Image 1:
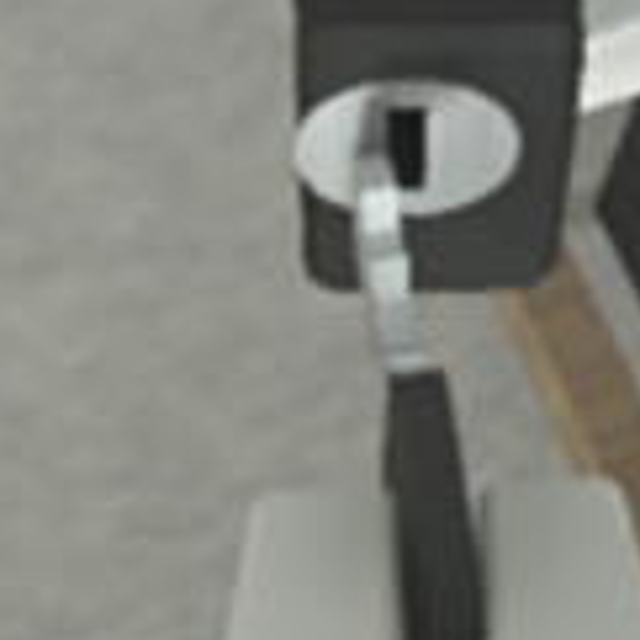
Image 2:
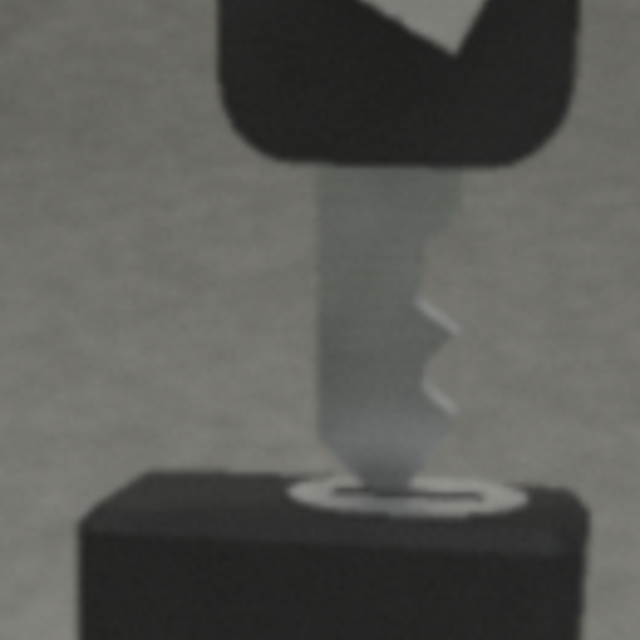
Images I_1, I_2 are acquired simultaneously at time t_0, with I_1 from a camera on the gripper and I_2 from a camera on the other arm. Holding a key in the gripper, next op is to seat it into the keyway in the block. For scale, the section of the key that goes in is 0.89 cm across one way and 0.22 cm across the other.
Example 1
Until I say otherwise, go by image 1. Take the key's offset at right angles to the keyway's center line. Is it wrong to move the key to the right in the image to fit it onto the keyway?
No

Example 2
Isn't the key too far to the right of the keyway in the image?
No

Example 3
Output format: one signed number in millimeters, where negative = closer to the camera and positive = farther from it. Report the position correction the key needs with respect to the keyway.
-2

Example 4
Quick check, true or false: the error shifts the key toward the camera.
False

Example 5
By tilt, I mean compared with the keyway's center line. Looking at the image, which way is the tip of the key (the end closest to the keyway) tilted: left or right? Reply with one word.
left

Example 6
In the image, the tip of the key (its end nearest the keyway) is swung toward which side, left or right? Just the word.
left
